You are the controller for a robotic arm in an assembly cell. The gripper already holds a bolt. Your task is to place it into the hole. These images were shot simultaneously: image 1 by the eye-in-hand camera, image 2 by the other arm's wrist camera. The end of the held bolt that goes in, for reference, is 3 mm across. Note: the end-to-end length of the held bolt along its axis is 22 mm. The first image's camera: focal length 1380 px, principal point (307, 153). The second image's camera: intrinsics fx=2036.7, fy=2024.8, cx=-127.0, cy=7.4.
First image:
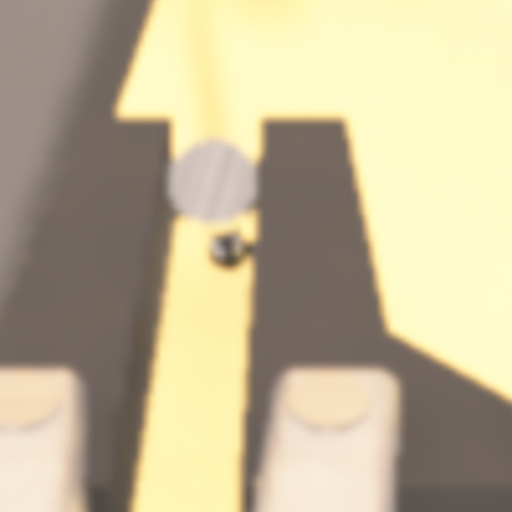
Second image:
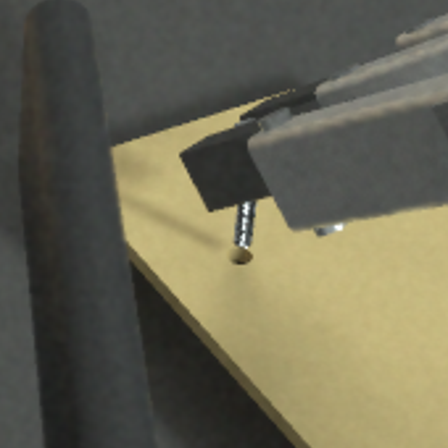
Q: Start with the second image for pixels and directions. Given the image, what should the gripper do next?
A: It's lined up and straight, so push it straight in.
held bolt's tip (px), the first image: (227, 244)
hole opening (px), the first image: (228, 249)
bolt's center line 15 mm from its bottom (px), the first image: (218, 204)
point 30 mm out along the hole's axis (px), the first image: (206, 158)
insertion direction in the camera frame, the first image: [0.00, 0.29, 0.96]
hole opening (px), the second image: (239, 255)
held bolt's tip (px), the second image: (242, 242)
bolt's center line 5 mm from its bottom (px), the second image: (245, 218)
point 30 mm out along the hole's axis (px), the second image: (255, 105)
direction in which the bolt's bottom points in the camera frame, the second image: [0.01, 0.83, 0.56]
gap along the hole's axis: 3 mm
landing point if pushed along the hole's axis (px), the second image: (240, 256)
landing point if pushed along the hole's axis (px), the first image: (229, 251)
